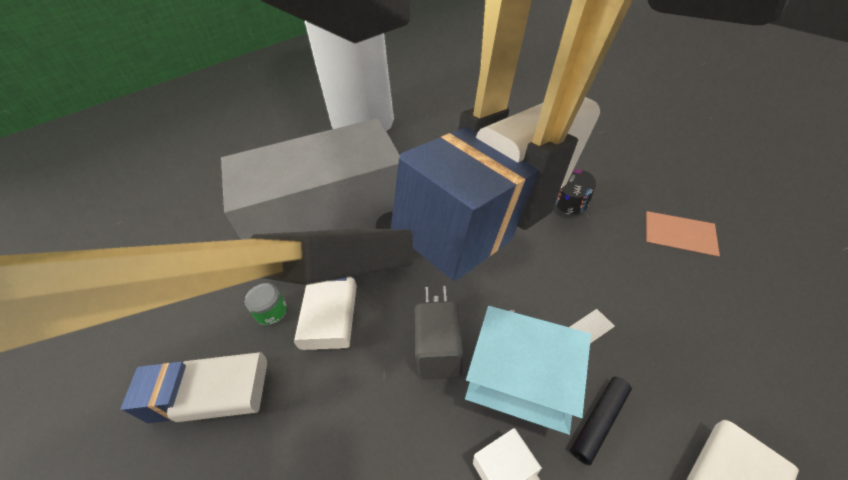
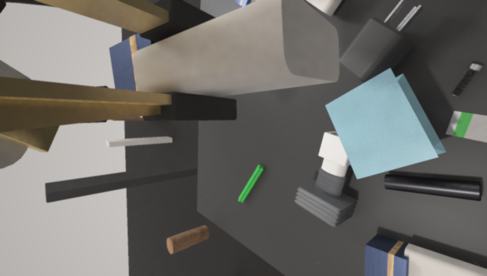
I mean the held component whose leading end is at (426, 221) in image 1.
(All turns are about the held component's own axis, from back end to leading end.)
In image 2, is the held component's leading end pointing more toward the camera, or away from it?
away

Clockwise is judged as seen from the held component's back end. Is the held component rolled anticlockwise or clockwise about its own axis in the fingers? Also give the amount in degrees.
anticlockwise, 5 degrees
